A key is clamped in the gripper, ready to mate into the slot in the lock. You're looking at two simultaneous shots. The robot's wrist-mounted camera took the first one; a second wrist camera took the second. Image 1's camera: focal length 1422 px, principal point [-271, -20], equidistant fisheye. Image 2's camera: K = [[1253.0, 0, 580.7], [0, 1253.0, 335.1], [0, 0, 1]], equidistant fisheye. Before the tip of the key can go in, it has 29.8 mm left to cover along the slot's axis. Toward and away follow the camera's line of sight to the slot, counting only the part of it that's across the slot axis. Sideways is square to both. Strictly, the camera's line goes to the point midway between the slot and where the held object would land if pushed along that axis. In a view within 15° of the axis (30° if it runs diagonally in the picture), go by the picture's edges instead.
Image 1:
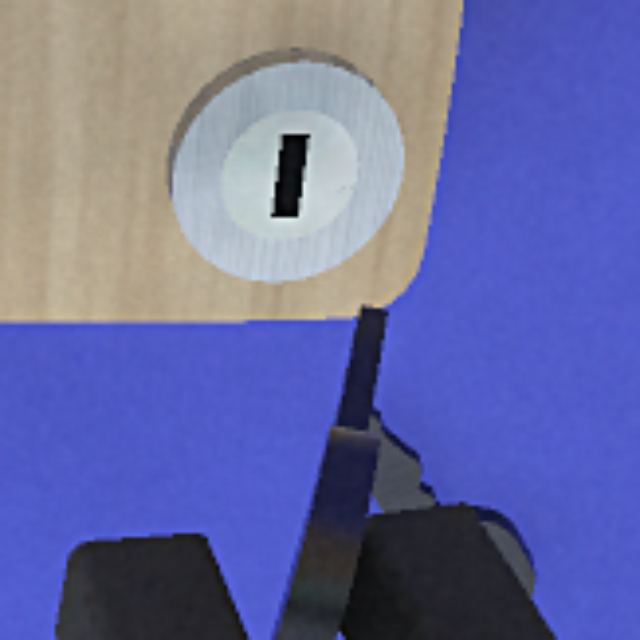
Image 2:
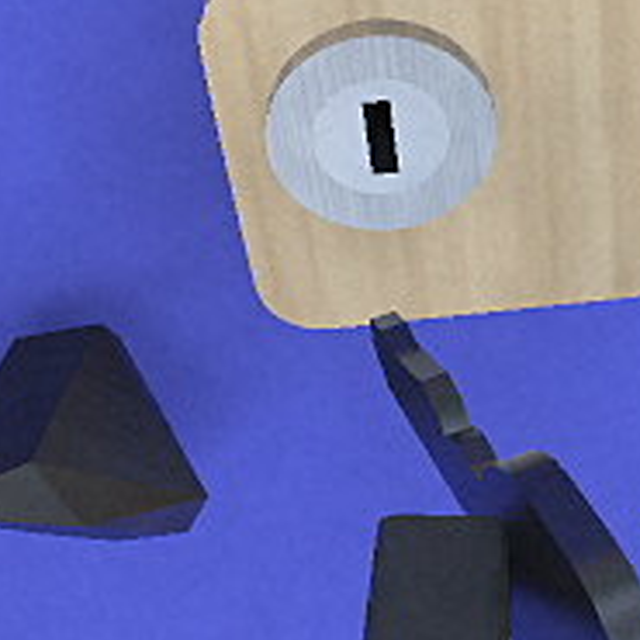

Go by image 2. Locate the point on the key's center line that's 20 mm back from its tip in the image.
[479, 478]
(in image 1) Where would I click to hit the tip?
[367, 333]
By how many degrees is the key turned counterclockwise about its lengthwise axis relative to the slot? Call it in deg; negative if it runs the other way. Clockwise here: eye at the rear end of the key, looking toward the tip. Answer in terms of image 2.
-2
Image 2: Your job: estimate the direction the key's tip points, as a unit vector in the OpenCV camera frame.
[-0.47, -0.59, 0.65]
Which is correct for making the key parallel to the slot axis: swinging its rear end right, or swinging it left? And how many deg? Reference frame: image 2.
21° left
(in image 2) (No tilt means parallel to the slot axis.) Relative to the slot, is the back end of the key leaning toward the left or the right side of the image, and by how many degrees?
Toward the right side, 21 degrees
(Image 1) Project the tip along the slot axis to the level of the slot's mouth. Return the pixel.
[290, 174]
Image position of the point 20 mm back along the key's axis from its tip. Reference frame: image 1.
[338, 476]
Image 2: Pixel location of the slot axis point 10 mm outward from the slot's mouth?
[381, 192]
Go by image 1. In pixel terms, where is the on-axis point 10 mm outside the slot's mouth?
[313, 222]
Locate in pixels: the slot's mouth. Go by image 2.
[380, 137]
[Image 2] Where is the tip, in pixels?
[383, 326]
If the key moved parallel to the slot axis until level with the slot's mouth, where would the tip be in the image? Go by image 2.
[381, 139]
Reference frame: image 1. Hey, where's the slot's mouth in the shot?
[290, 176]
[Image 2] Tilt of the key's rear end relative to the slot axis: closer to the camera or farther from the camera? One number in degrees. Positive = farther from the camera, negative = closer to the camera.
-3
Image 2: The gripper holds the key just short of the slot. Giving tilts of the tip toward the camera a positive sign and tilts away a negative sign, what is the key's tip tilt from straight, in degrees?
-3°
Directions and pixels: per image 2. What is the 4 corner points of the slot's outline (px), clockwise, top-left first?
[361, 102], [389, 99], [399, 171], [372, 174]
